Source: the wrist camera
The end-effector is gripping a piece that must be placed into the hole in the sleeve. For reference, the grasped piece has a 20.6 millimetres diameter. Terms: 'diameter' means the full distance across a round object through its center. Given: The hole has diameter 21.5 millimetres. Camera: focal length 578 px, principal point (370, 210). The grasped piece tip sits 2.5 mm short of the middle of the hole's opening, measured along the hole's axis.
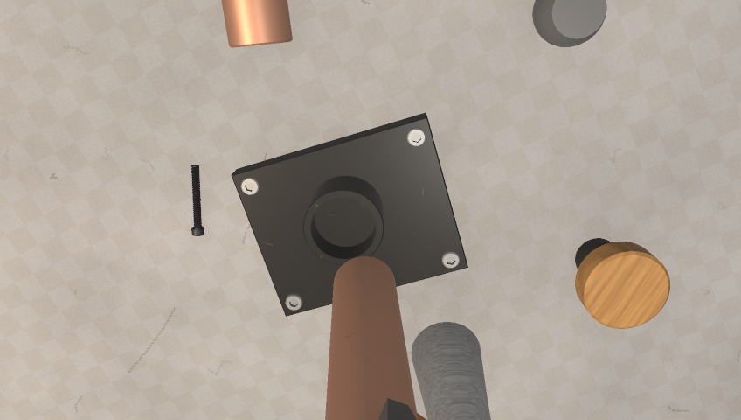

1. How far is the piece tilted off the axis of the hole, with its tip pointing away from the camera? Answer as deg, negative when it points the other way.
-1
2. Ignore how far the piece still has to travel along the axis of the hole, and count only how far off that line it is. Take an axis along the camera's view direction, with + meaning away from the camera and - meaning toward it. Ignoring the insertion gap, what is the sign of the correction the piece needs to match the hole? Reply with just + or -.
-
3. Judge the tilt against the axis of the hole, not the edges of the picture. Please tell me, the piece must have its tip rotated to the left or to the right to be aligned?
To the right.
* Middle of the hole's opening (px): (343, 228)
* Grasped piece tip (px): (364, 284)
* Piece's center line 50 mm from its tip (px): (369, 373)
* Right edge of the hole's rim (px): (375, 232)
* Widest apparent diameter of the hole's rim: 66 px
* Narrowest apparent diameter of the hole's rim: 61 px
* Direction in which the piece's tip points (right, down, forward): [-0.03, -0.33, 0.95]
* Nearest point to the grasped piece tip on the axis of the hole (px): (342, 231)
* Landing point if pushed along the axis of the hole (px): (364, 281)
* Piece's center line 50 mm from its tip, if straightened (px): (359, 370)
